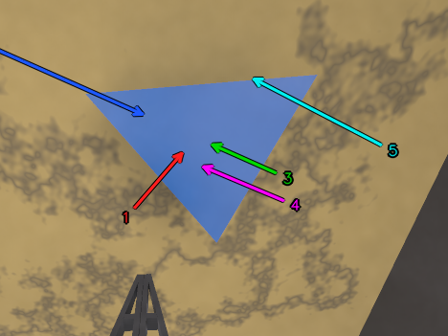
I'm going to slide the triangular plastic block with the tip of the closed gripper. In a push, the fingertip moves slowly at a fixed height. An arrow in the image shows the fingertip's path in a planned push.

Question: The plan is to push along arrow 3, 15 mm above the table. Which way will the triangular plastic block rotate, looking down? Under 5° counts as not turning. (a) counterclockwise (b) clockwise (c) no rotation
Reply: c
